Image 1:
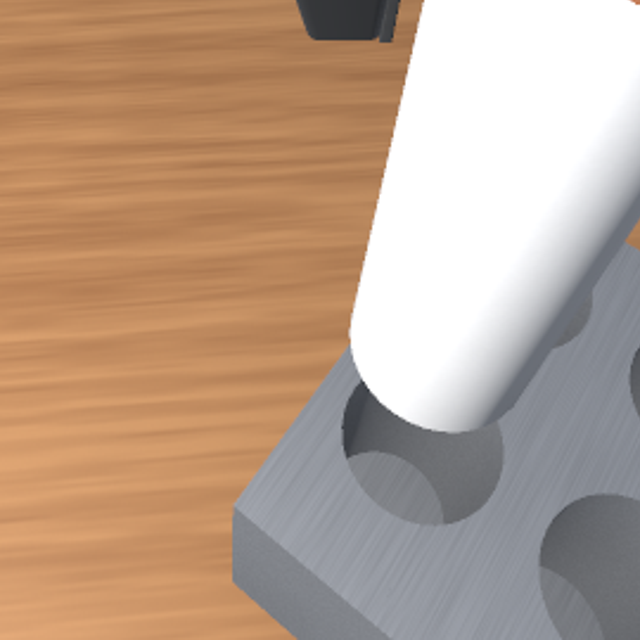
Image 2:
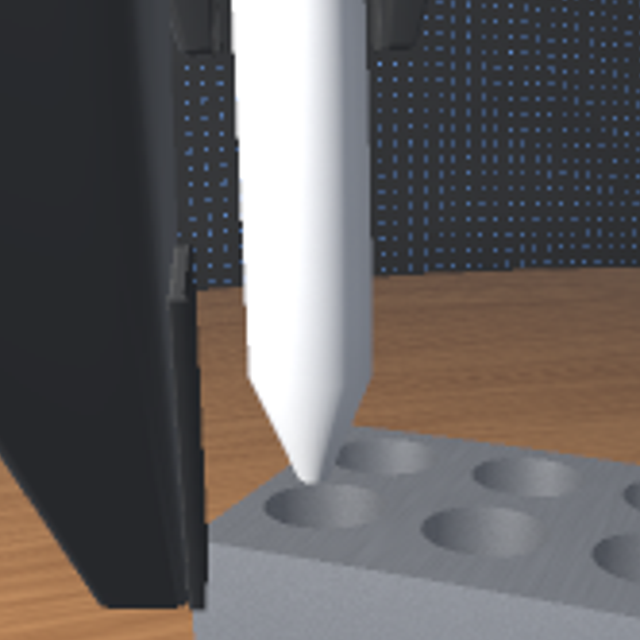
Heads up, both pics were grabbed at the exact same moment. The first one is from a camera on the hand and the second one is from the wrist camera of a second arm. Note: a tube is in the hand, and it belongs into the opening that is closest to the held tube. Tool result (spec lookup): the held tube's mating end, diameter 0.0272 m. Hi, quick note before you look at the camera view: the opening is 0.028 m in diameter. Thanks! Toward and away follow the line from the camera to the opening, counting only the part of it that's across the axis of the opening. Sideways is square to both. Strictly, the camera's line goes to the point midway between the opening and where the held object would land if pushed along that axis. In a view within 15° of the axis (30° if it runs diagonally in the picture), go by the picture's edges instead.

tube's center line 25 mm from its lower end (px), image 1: (439, 339)

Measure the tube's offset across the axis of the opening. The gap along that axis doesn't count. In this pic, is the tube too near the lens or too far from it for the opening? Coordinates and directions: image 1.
Too far

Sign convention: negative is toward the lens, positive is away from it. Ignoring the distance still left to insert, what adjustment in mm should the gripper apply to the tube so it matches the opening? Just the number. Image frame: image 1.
-3

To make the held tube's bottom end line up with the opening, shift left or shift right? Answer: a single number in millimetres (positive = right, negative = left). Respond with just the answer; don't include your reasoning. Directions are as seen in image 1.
4
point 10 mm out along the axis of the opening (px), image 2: (325, 463)

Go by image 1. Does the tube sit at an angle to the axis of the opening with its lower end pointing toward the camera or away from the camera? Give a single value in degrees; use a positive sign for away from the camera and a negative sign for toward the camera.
0.0
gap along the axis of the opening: 5 mm

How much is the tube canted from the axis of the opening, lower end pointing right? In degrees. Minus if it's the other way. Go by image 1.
0.5
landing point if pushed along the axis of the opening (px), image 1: (410, 408)
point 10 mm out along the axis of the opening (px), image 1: (432, 418)
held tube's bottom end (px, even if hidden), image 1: (414, 398)
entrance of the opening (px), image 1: (422, 437)
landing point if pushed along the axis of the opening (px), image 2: (314, 498)
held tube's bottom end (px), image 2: (313, 477)
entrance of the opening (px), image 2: (325, 505)
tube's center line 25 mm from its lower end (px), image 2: (310, 370)

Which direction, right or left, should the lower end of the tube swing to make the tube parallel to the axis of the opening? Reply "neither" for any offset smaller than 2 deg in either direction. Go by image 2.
neither
